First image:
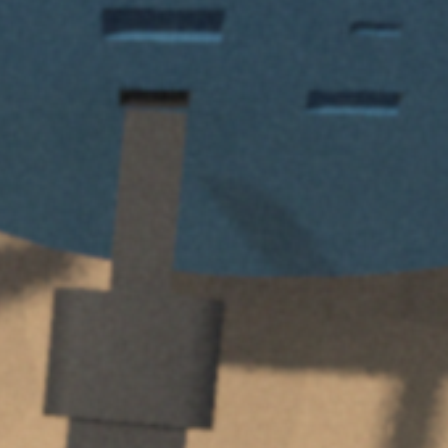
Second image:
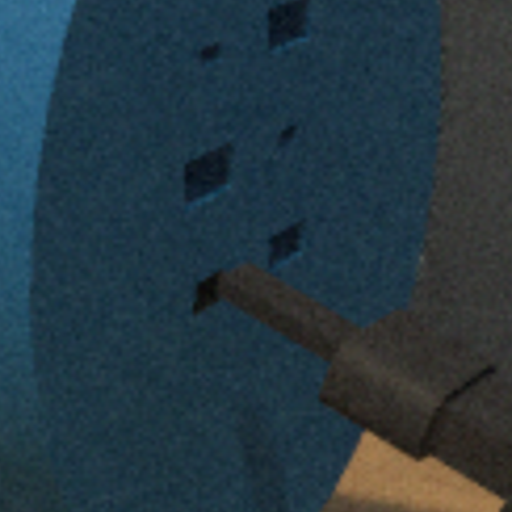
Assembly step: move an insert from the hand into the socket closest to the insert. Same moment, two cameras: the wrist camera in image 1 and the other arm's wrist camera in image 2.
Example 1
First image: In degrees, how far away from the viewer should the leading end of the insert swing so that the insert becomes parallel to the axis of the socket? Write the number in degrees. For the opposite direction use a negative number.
19
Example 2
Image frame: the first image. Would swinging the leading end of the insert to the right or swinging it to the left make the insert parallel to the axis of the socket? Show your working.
Leading end at (155,113)
20 mm back along its center line: (135,333)
If it were straight, that would be at (152,317)
The difference has a component of 17.0 px to the left
At about 11.32 px/mm, that's 17.0 / 11.32 = 1.5 mm
Its rear end leans asin(1.5 / 20) = 4° that way, so its leading end points to the right
=> Left
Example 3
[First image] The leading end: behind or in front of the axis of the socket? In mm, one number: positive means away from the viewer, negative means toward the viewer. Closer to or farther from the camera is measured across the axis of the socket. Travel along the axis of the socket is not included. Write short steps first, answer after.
The first image: leading end at (155,113), socket at (154,98)
The second image: leading end at (231,277), socket at (209,291)
Let g be the gap along the axis, d the offset away from the first image's camera, and s the offset to the right in the first image
s ≈ 0.2 mm
In the first image it looks 1.3 mm out along the axis: 0.87 g + 0.49 d = 1.3
In the second image it looks -1.9 mm across the axis (down is positive): 0.91 d - 0.41 s = -1.9
Solving: g = 2.6 mm, d = -2.0 mm
=> -2.0
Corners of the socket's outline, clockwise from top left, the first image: (121,89), (189,91), (186,107), (120,105)
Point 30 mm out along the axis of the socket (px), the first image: (149,404)
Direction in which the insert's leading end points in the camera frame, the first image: [0.09, -1.00, -0.01]
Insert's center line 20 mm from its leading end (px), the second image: (390,371)
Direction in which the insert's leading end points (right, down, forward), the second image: [-0.81, -0.46, 0.37]
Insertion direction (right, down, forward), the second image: [-0.89, -0.14, 0.44]
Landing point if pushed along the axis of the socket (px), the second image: (209,273)
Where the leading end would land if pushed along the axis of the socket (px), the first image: (156,87)
